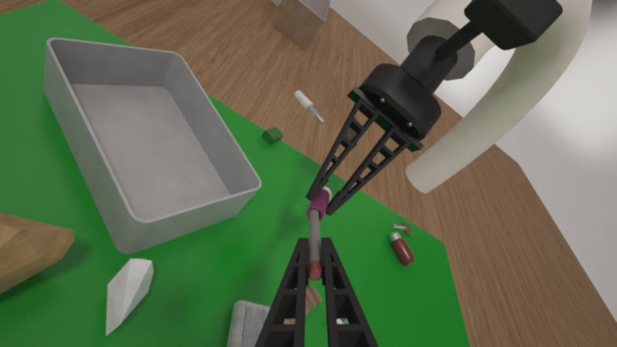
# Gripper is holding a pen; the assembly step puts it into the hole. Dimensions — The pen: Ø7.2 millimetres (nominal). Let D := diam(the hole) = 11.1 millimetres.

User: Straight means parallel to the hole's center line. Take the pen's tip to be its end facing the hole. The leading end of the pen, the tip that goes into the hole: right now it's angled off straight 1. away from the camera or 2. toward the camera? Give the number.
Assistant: 1

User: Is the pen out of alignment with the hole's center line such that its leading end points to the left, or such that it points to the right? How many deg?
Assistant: 8.0° left

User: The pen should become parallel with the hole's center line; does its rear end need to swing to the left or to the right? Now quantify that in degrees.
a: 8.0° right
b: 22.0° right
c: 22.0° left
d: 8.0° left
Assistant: d

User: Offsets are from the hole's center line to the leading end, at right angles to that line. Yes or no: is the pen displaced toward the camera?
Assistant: Yes

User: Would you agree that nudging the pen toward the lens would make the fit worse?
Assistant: Yes

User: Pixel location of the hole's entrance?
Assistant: (315, 215)

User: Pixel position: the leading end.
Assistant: (313, 207)

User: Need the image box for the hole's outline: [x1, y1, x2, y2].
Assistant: [308, 209, 321, 220]

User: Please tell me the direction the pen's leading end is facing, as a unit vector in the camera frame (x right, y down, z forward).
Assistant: [0.01, -0.25, 0.97]

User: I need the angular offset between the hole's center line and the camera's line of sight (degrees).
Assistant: 30.5

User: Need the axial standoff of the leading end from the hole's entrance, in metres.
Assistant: 0.0128

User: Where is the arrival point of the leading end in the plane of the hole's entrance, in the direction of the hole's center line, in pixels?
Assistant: (316, 200)

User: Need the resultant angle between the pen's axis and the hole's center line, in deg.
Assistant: 12.3
